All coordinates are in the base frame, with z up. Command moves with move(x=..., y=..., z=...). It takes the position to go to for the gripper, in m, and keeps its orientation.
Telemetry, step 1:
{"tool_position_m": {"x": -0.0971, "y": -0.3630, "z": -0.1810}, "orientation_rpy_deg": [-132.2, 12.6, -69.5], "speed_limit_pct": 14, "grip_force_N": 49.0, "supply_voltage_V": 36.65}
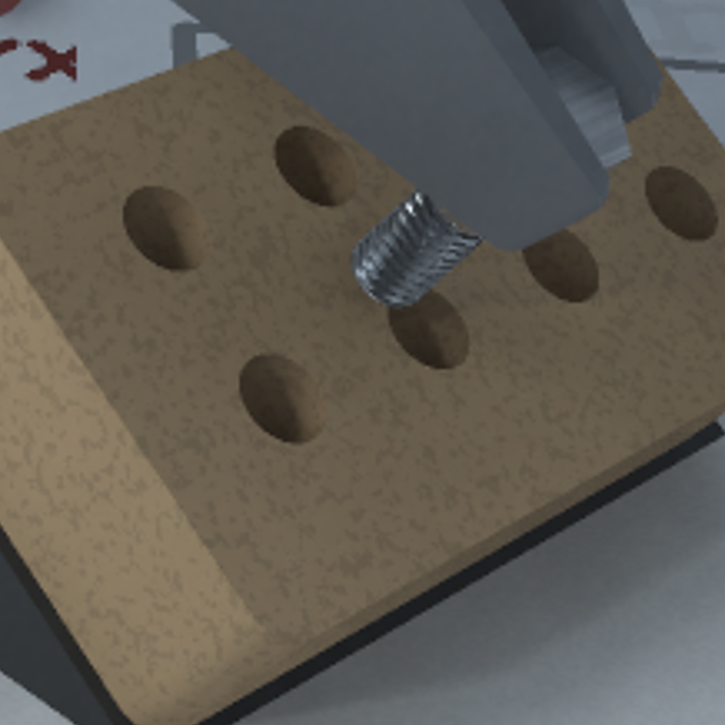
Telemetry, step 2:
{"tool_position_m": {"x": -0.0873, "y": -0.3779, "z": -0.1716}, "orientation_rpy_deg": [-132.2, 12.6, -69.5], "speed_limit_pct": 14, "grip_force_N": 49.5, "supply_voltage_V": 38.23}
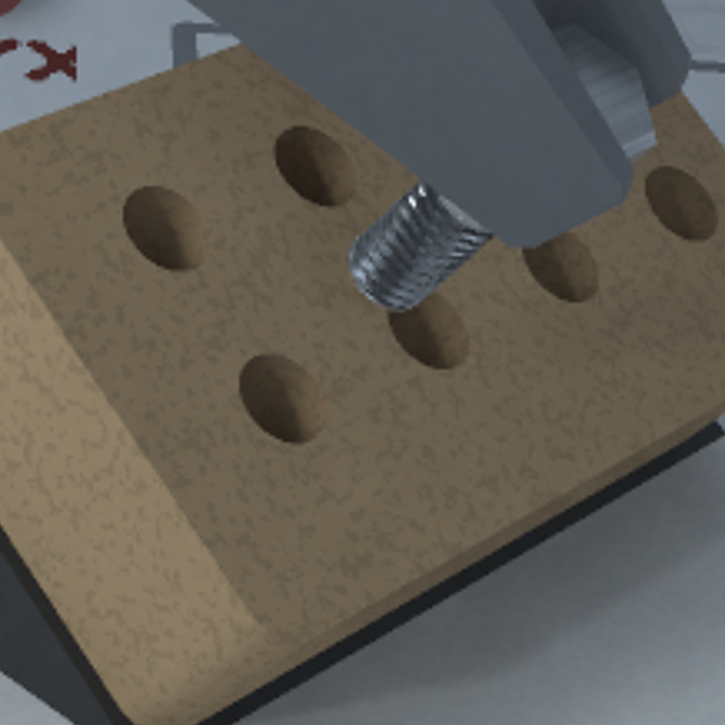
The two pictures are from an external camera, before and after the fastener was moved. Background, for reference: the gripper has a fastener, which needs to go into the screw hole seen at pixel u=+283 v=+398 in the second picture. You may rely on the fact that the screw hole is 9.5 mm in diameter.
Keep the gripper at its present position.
move(x=-0.0873, y=-0.3779, z=-0.1716)
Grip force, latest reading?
49.5 N
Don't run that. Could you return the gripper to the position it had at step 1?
move(x=-0.0971, y=-0.3630, z=-0.1810)
